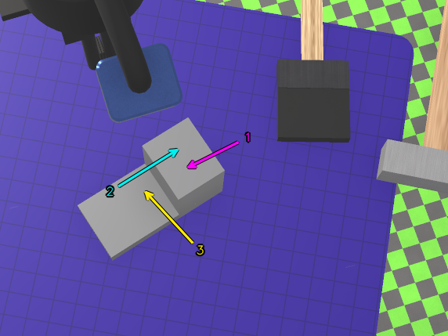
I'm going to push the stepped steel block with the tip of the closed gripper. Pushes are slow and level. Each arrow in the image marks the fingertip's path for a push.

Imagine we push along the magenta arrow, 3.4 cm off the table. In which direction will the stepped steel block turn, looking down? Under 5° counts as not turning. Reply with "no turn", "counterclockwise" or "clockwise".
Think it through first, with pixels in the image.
The push goes from [237, 142] to [188, 167].
In the image, it goes mostly left.
The center of mass is at [170, 179].
The push's line passes through the center of mass.
Pushing left, through the center of mass, slides it with almost no turn.
Answer: no turn
